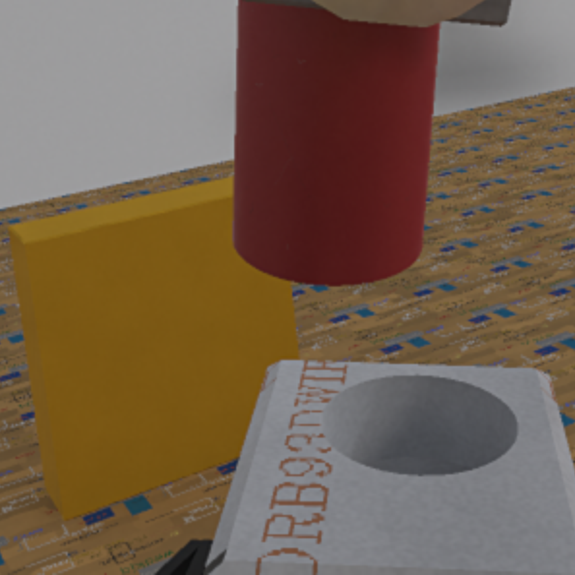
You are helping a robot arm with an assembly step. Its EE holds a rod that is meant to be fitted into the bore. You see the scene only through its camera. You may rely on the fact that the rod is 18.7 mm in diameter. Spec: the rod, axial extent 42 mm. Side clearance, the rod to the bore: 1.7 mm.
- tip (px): [328, 238]
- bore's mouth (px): [419, 420]
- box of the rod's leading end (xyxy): [232, 198, 421, 286]
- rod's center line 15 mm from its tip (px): [335, 94]
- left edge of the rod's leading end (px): [233, 232]
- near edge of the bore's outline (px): [422, 475]
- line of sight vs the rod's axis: 63.0°
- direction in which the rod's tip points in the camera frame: [-0.06, 0.96, 0.28]
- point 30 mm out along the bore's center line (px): [425, 161]
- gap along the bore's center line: 25 mm
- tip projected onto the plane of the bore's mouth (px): [325, 471]
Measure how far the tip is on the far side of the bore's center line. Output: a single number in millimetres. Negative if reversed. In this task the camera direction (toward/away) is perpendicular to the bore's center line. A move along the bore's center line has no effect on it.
-11
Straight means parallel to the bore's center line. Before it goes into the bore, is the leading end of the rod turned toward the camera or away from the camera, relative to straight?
away
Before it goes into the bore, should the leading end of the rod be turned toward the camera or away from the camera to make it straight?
toward
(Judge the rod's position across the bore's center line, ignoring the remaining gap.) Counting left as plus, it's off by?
10 mm
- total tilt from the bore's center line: 8.0°
